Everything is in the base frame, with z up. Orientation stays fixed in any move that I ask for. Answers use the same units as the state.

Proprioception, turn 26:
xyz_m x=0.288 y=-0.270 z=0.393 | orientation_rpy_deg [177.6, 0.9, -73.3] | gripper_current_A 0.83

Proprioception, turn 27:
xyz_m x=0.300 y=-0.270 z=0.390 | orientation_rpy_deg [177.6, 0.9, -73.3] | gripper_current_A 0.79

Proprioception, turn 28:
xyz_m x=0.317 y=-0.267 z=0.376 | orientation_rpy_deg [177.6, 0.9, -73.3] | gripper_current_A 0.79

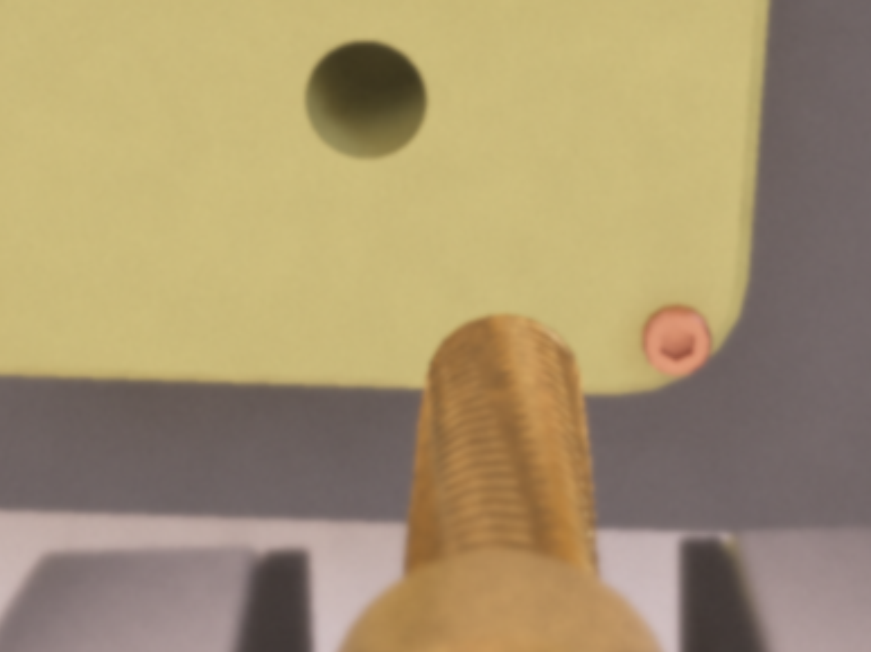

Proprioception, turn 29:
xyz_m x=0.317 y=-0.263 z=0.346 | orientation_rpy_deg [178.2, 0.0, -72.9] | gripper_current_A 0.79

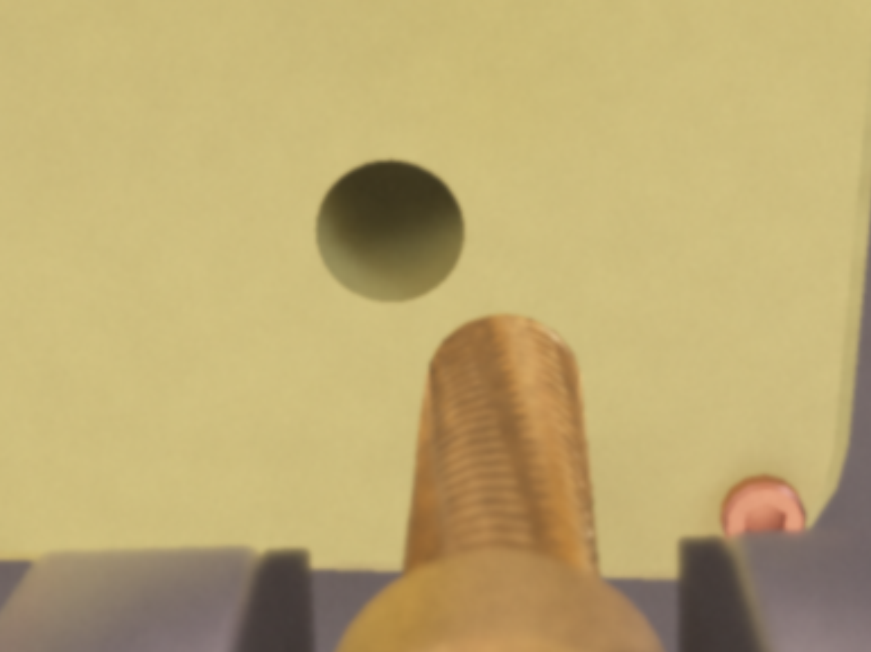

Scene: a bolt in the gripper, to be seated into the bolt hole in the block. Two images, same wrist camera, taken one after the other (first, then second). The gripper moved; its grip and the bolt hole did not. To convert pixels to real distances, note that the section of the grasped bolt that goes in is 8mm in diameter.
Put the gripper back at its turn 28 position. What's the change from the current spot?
x=0.000 y=-0.004 z=0.030
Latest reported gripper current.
0.79 A
